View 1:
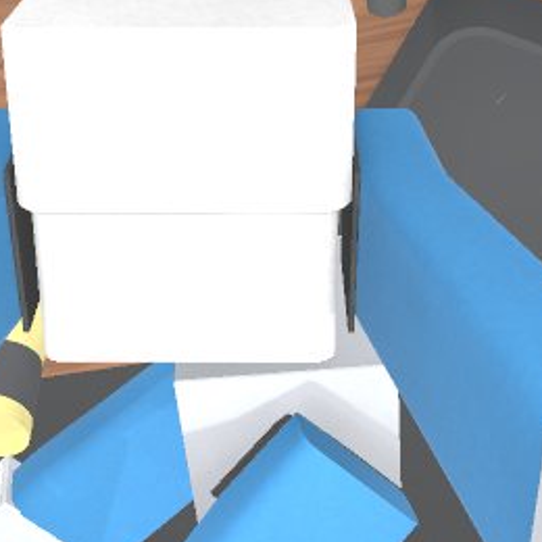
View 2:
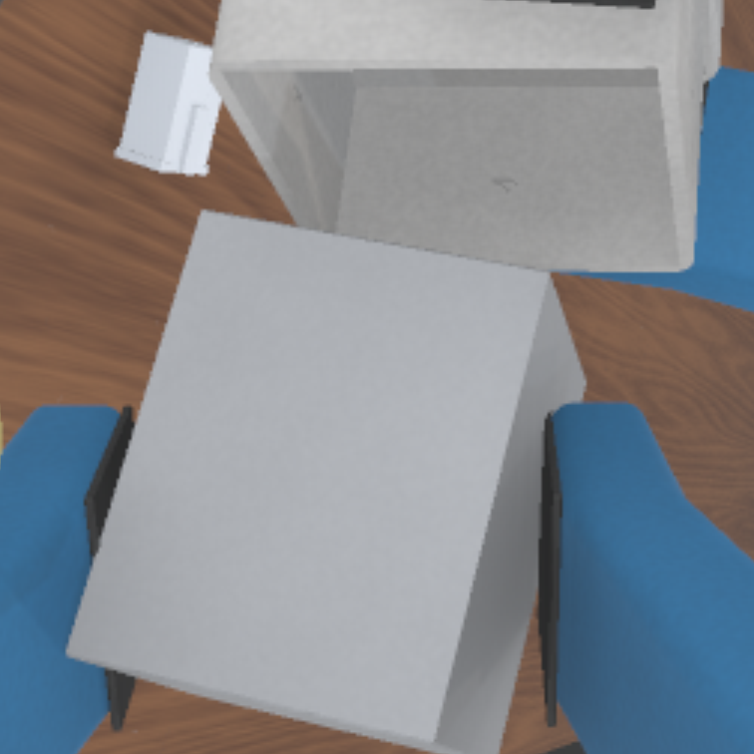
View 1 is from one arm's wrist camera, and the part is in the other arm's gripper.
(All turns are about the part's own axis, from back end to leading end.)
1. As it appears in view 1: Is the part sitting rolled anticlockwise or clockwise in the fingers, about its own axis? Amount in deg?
Clockwise, 10°
